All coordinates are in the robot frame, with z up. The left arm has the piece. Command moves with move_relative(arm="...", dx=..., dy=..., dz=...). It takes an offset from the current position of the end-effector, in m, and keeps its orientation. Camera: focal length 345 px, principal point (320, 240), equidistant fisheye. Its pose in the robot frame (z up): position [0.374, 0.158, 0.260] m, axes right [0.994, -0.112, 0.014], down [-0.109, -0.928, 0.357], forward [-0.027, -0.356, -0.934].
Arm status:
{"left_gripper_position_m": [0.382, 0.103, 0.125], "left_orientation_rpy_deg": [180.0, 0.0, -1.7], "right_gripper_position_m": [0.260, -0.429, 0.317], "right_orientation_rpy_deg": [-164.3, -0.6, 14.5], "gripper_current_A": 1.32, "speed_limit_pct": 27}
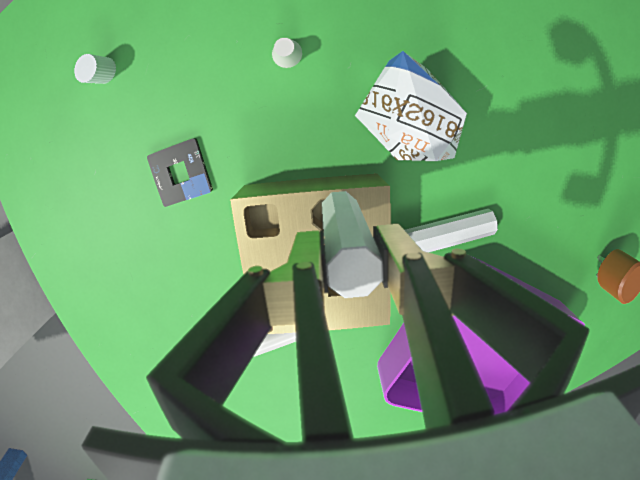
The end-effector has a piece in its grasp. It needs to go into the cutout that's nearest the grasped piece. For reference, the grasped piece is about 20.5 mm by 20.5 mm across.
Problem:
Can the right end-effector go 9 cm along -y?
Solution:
move_relative(arm="right", dx=0.000, dy=-0.090, dz=0.000)
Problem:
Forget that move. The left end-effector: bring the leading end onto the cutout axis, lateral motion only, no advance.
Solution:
move_relative(arm="left", dx=-0.007, dy=-0.009, dz=0.000)
